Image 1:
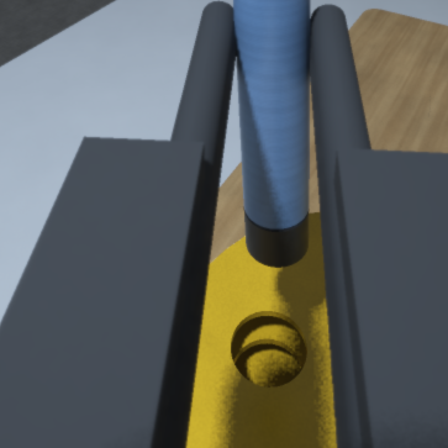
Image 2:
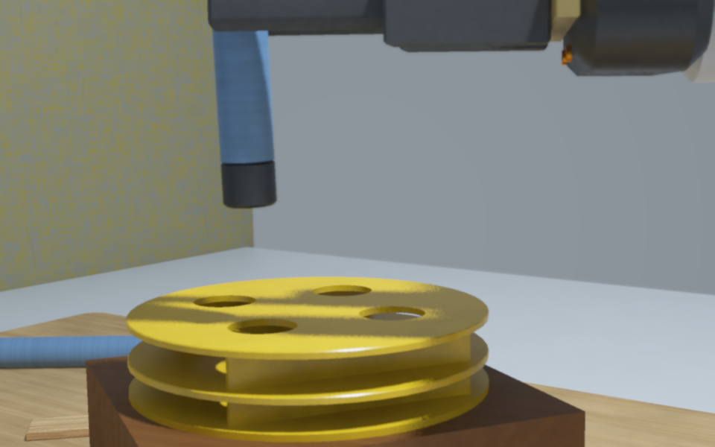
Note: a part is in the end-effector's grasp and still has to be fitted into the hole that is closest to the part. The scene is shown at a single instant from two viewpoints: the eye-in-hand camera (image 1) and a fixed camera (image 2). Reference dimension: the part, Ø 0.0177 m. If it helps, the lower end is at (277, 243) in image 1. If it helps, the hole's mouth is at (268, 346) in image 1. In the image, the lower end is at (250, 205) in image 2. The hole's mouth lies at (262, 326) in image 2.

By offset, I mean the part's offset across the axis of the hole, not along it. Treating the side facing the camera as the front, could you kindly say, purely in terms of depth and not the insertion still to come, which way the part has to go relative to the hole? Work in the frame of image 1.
Toward the front

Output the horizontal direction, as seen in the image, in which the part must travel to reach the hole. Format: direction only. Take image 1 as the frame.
left

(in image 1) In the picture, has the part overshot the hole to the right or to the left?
It has overshot to the right.

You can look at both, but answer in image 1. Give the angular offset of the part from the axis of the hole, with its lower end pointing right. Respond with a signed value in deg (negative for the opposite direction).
2

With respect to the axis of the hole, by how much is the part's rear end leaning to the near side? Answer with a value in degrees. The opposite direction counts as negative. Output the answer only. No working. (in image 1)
-1
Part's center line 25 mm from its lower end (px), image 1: (275, 173)
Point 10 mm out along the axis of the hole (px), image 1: (269, 325)
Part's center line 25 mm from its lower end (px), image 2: (245, 128)
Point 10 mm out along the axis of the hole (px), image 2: (261, 296)
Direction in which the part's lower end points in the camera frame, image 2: [0.04, 0.99, 0.16]
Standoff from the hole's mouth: 40 mm
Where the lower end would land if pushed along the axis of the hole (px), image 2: (253, 325)
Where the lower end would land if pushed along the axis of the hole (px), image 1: (273, 335)
